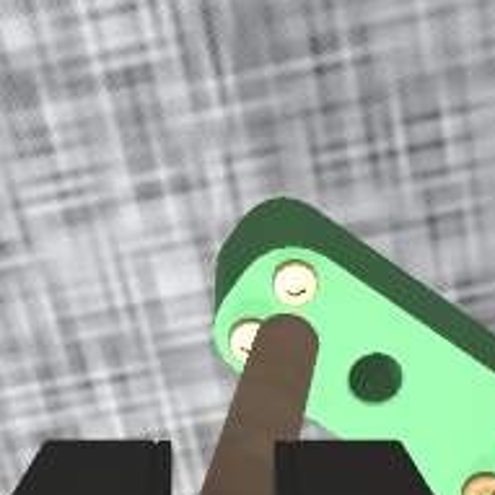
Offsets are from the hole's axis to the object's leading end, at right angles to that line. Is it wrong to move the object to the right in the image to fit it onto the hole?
No
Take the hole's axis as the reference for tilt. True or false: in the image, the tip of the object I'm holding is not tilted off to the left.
True
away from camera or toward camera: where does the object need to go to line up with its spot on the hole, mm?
away from camera, 16.7 mm
